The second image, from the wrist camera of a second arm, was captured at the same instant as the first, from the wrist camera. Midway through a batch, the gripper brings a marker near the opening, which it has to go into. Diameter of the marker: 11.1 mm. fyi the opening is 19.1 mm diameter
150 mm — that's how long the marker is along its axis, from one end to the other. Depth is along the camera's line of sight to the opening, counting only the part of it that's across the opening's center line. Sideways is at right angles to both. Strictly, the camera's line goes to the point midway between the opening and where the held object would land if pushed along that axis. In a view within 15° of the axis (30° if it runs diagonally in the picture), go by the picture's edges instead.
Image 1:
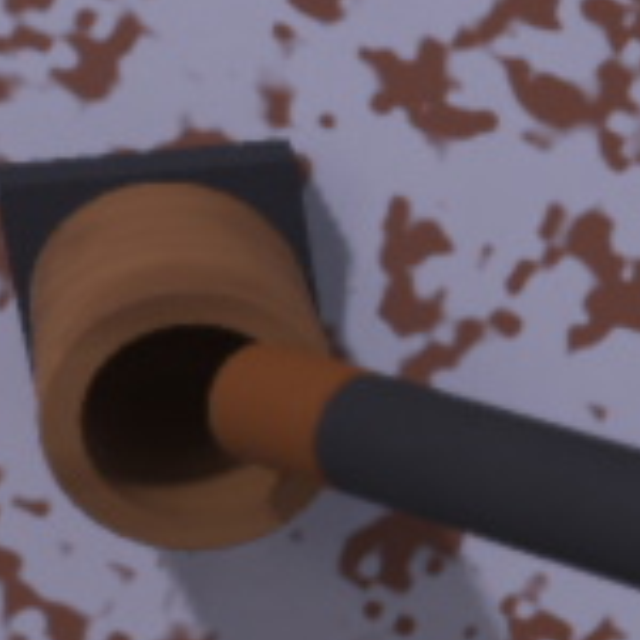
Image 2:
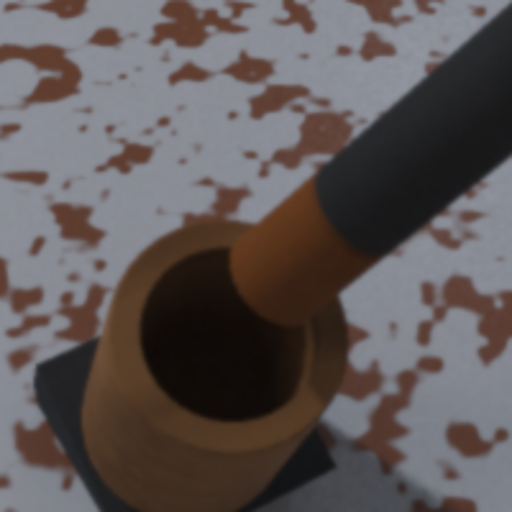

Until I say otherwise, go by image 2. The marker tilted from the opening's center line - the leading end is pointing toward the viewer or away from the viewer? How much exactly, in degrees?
28 degrees toward

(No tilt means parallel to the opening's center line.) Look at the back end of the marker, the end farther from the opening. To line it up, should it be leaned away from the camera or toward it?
Toward it

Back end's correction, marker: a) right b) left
b

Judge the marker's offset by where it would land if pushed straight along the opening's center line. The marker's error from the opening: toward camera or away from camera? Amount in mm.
Away from camera, 5.6 mm.

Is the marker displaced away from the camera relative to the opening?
Yes
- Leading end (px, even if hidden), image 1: (255, 400)
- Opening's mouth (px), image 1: (196, 422)
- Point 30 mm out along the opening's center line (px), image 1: (223, 554)
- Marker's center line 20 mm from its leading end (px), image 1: (406, 446)
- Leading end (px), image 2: (266, 284)
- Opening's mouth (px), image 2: (230, 332)
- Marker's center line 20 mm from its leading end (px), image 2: (390, 181)
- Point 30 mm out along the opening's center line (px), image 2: (283, 228)
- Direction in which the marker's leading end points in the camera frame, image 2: [-0.64, 0.58, 0.51]
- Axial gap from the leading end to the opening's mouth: 2.6 mm
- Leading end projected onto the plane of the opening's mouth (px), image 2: (262, 292)
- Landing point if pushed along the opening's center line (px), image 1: (252, 390)

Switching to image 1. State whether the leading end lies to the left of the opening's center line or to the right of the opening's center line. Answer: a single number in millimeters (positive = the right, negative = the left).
5.3

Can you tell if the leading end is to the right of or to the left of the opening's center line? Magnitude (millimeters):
5.3 mm right

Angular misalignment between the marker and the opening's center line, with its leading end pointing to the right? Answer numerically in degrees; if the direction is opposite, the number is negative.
-33
